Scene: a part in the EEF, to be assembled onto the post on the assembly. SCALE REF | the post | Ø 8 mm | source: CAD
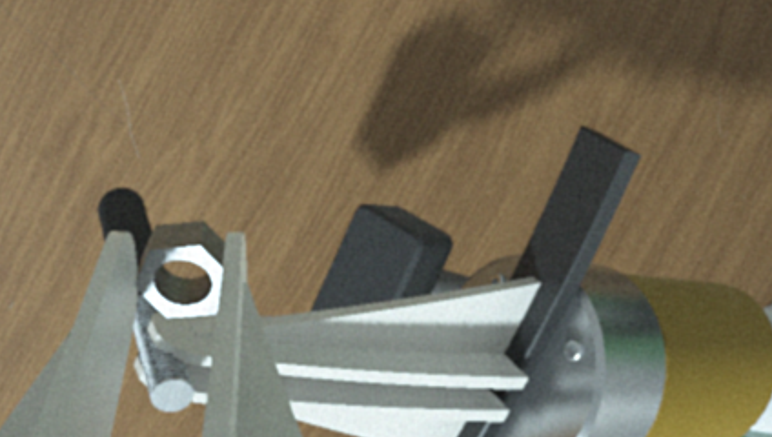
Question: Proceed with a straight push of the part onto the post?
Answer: No. Swing the part's rear end 18° to the right and 3° nearer to the camera, pivoting on its leading end. Shift the part 9.5 mm to the left and 29.4 mm further from the camera. Then slide it straight on.
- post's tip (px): (172, 396)
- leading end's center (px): (187, 255)
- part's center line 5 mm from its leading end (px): (184, 275)
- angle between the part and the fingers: 0°
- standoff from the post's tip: 3.9 mm
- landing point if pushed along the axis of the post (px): (182, 244)
